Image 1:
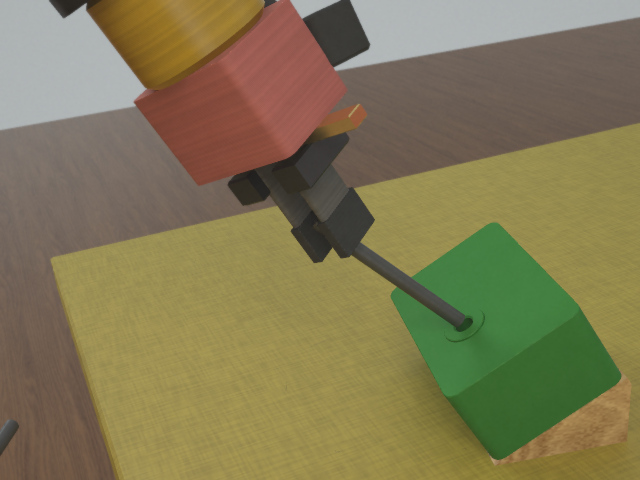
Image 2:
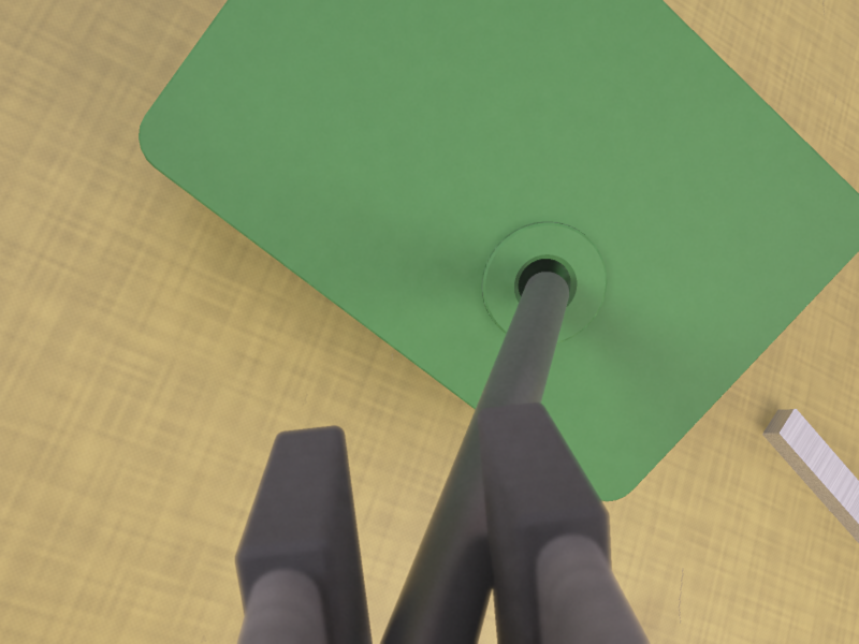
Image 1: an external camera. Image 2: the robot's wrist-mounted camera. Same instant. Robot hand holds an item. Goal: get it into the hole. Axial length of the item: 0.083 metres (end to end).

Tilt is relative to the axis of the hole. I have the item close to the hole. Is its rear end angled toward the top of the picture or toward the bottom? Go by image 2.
Bottom
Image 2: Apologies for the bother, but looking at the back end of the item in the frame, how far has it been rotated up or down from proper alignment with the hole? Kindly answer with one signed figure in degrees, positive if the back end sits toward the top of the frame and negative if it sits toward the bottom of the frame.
-8.2°
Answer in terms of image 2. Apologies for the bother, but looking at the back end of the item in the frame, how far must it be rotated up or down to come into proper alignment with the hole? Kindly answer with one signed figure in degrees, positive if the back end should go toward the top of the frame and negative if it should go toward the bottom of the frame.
+8.2°
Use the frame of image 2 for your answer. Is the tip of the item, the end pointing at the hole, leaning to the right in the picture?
Yes
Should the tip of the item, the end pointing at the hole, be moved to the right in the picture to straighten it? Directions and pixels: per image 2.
No
